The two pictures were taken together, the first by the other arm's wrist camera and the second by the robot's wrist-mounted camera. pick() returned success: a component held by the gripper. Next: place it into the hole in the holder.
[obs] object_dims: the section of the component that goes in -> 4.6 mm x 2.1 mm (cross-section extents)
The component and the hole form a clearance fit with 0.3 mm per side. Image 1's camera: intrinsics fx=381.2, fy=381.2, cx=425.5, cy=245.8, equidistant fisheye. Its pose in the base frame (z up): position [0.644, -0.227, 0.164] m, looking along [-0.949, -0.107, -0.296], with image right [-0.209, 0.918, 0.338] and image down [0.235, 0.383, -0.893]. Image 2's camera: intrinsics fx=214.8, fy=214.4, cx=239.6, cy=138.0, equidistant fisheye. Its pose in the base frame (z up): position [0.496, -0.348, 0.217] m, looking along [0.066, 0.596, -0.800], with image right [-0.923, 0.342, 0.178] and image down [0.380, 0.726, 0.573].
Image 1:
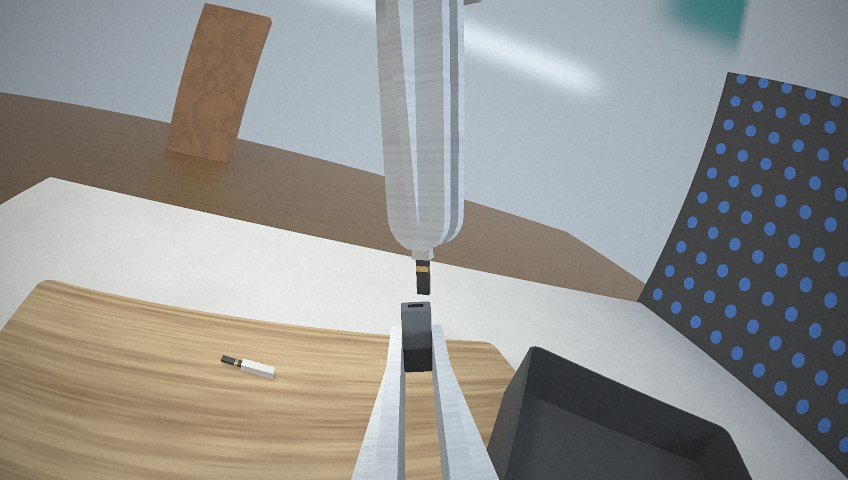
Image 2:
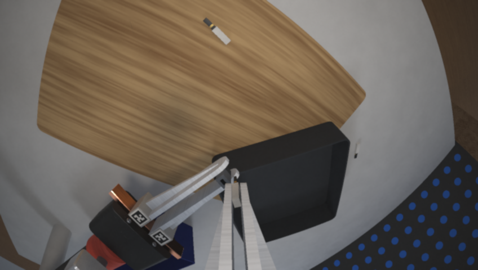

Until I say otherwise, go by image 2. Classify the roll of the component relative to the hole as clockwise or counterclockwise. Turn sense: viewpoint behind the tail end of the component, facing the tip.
clockwise

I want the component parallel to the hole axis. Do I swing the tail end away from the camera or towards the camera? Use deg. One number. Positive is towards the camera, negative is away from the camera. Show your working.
Tip at (235, 178)
30 mm back along its center line: (236, 200)
If it were straight, that would be at (236, 200)
The difference has a component of 0.0 px towards the camera
At about 1.39 px/mm, that's 0.0 / 1.39 = 0.0 mm
Its tail end leans asin(0.0 / 30) = 0° that way
Final answer: 0

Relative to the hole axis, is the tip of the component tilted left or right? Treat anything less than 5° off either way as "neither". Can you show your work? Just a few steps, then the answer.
Tip at (235, 178)
30 mm back along its center line: (236, 200)
If it were straight, that would be at (236, 200)
The difference has a component of 0.0 px left
At about 1.66 px/mm, that's 0.0 / 1.66 = 0.0 mm
Its tail end leans asin(0.0 / 30) = 0° that way
Final answer: neither

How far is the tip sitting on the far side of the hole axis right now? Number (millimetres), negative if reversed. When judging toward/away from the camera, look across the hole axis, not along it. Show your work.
Image 2: tip at (235, 178), hole at (223, 182)
Image 1: tip at (423, 293), hole at (415, 305)
Let g be the gap along the axis, d the offset away from image 2's camera, and s the offset to the right in image 2
s ≈ 9.0 mm
In image 2 it looks -3.2 mm out along the axis: 0.45 g + 0.89 d - 0.06 s = -3.2
In image 1 it looks 4.1 mm out along the axis: 0.92 g - 0.24 d + 0.3 s = 4.1
Solving: g = 0.7 mm, d = -3.3 mm
Final answer: -3.3

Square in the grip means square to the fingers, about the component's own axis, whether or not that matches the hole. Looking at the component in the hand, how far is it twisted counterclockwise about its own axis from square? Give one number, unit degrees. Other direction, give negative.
13

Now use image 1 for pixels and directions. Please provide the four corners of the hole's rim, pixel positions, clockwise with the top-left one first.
(407, 304), (423, 303), (423, 306), (407, 307)

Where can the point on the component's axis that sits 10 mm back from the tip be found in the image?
(422, 266)

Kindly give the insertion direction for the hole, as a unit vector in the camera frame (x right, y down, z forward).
[0.03, 0.97, 0.23]

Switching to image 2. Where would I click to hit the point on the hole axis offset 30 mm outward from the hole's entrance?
(221, 203)

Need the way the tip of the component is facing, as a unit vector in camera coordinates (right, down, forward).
[-0.04, -0.26, 0.96]

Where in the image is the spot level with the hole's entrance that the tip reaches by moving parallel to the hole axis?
(235, 178)

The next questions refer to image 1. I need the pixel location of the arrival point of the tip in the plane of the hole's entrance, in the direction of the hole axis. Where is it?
(423, 295)
